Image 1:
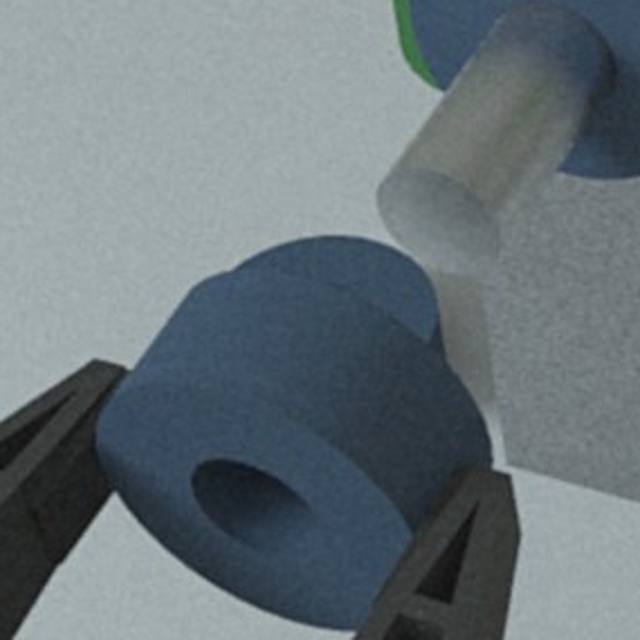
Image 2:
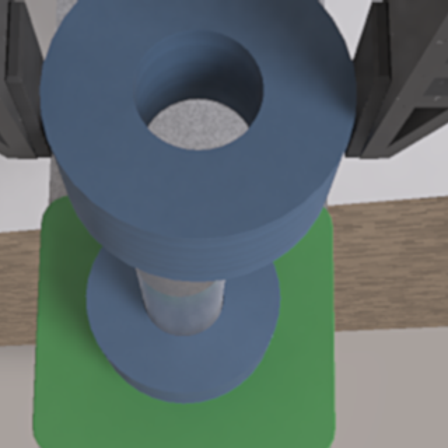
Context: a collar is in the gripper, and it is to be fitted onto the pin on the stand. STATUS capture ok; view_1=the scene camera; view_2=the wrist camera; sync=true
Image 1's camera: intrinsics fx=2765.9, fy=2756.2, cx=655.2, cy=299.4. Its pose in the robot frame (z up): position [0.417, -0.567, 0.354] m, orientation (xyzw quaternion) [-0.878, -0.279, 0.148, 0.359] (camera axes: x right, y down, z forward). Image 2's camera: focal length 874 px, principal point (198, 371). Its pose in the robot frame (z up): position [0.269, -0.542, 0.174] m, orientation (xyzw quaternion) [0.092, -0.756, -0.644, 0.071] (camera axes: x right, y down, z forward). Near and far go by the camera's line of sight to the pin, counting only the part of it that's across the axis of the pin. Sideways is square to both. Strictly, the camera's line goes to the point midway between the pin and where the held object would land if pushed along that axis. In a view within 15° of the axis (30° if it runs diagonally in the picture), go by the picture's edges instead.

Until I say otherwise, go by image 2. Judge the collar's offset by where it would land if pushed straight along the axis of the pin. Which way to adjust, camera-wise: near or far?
Near.
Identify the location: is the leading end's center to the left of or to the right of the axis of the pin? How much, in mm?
Right, 3 mm
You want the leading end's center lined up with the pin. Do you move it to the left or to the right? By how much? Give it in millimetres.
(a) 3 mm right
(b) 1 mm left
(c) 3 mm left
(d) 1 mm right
c
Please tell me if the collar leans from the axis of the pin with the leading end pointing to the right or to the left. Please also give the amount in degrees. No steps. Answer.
0°
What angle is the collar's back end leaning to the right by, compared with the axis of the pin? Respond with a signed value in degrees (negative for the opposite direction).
0
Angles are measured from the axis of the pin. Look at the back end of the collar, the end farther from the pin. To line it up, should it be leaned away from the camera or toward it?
Toward it
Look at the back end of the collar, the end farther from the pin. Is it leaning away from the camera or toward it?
Away
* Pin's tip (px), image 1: (438, 221)
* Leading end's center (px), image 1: (333, 396)
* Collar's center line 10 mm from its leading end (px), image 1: (293, 457)
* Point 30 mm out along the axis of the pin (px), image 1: (321, 388)
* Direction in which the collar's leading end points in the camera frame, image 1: [0.39, -0.69, 0.61]
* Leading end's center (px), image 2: (198, 151)
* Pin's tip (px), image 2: (180, 250)
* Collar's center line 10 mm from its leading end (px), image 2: (198, 120)
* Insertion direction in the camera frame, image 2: [0.00, 0.16, 0.99]
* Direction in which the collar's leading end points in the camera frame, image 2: [0.00, 0.20, 0.98]
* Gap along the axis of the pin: 24 mm
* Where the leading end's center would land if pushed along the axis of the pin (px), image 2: (198, 205)
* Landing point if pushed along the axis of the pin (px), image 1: (423, 265)
